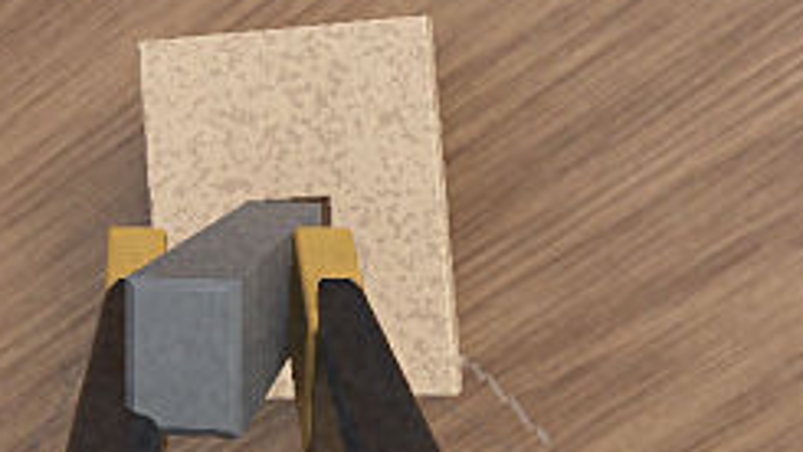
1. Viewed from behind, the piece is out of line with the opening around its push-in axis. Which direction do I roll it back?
Counterclockwise

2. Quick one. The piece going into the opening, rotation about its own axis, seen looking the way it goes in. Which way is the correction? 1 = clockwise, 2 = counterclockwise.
2

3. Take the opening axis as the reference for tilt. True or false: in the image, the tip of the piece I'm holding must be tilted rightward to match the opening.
True

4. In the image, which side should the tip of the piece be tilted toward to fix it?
Right

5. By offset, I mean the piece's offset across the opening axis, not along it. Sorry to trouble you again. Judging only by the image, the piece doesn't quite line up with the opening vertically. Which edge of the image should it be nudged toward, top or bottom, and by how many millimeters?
Bottom, 0.7 mm
